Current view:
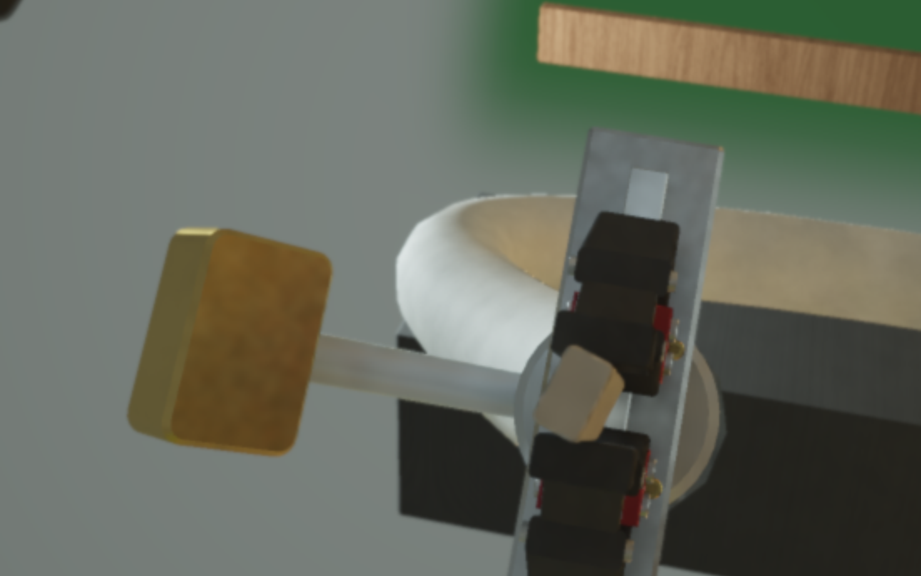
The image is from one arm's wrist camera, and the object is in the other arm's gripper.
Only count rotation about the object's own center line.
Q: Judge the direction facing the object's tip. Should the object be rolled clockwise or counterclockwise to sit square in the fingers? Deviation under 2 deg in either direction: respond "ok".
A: Counterclockwise

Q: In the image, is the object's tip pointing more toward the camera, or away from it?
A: Toward

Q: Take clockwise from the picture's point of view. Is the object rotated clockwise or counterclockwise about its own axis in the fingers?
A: Clockwise
